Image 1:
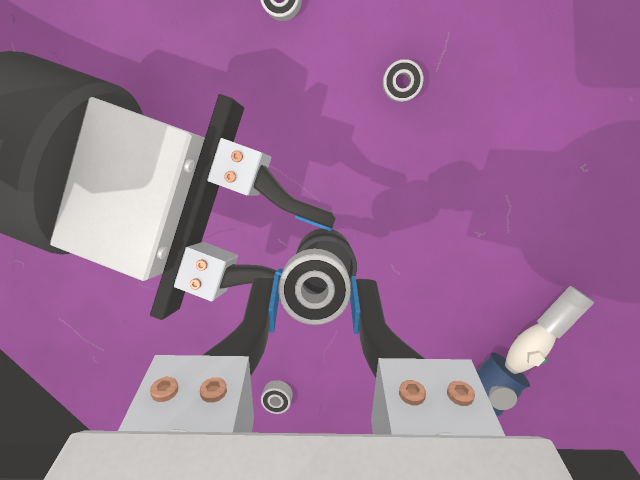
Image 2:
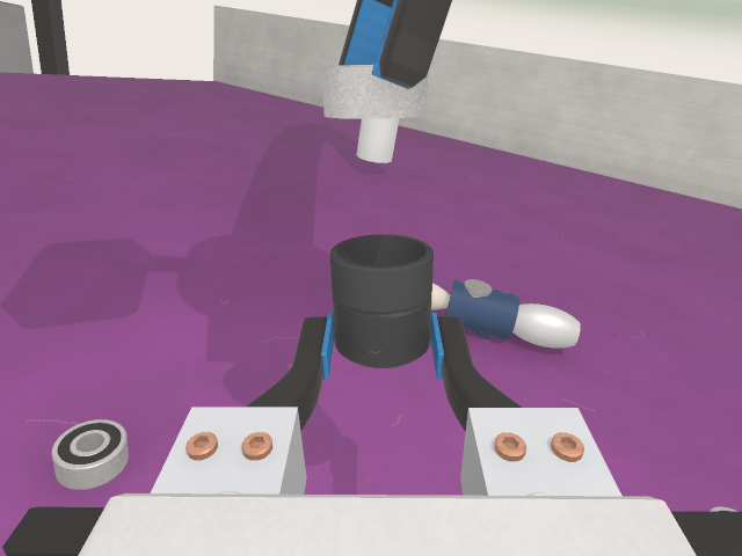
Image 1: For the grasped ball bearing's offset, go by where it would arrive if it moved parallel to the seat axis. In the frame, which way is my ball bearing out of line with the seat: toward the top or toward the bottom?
top

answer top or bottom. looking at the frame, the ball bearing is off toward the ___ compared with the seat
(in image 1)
top

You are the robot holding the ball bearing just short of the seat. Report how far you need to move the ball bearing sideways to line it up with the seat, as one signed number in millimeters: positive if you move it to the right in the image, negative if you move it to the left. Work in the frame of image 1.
+3.4 mm
